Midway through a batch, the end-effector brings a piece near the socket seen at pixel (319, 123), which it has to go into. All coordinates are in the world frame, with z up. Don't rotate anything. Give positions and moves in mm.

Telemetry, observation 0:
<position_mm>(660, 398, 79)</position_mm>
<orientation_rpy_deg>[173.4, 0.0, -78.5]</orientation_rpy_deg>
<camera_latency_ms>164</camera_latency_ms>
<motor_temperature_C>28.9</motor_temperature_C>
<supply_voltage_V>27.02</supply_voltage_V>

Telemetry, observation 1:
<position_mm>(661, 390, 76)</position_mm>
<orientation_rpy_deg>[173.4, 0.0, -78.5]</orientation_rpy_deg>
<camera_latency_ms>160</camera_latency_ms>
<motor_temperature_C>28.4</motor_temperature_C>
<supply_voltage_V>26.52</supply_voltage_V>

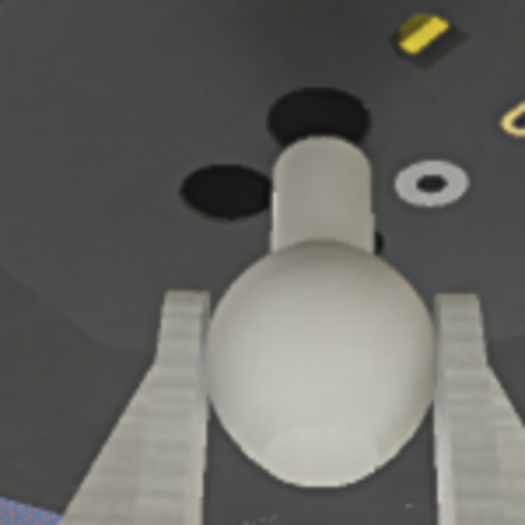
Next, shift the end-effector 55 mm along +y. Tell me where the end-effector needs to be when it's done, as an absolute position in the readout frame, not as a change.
(661, 445, 76)

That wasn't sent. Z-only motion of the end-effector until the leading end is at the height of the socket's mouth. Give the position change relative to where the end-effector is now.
(0, 0, -1)
